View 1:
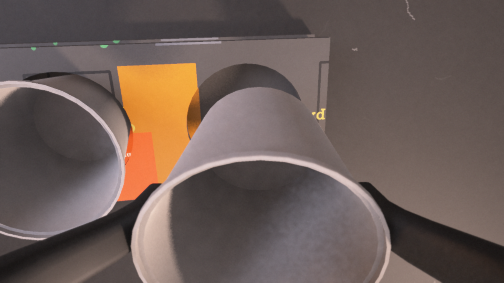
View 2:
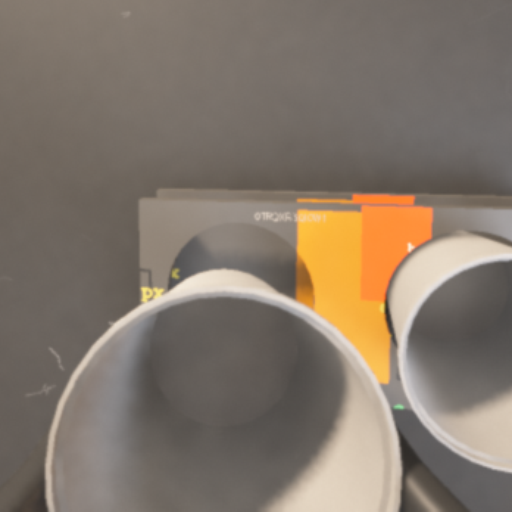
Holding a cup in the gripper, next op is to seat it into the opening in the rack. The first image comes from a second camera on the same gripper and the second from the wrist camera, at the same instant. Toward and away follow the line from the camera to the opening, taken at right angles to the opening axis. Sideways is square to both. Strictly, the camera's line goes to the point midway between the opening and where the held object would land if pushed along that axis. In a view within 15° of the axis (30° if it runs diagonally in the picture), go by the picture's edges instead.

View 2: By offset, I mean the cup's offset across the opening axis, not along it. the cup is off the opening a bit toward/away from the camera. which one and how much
away, 2.7 mm

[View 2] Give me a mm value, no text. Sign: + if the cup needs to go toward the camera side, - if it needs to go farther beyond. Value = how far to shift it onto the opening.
2.7

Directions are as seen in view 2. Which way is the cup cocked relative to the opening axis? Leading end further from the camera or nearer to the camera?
further

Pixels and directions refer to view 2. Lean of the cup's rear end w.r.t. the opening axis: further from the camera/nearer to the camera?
nearer

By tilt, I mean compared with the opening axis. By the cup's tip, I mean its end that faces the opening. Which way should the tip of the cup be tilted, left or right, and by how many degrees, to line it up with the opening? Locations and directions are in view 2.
Right, 6 degrees

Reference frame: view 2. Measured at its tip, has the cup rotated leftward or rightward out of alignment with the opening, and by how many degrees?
Leftward, 6°
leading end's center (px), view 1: (259, 143)
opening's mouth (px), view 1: (246, 123)
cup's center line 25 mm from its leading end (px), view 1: (259, 180)
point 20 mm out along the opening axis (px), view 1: (252, 136)
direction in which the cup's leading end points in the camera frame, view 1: [0.01, -0.50, 0.87]
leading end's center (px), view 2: (223, 347)
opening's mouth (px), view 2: (239, 295)
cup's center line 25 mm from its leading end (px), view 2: (223, 382)
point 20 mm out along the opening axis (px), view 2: (232, 318)
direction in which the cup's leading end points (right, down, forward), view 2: [0.00, 0.09, 1.00]
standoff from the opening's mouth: 35.0 mm
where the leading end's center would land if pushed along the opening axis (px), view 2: (237, 301)
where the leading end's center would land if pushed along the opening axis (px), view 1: (247, 118)
